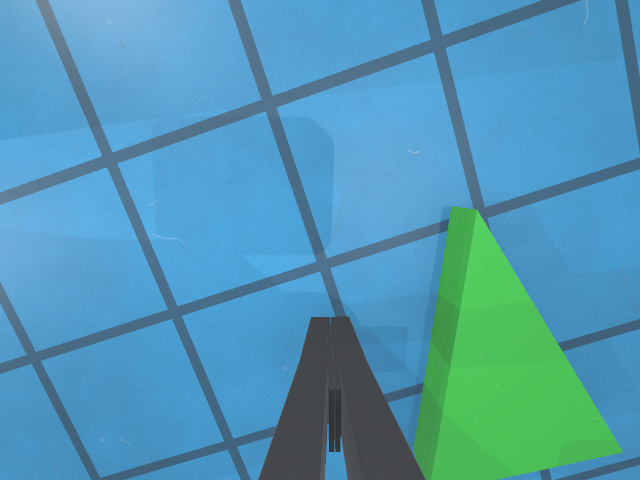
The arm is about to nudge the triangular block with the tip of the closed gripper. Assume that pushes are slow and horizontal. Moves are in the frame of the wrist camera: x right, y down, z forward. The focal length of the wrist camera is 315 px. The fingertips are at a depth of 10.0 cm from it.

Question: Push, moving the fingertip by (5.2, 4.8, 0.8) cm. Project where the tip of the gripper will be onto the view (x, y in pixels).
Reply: (480, 472)

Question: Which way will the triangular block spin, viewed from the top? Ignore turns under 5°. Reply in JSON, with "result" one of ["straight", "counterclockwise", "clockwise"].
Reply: {"result": "counterclockwise"}

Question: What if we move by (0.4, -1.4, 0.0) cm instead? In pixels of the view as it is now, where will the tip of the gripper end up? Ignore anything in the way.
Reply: (342, 296)

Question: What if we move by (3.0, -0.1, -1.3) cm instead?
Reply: (440, 348)
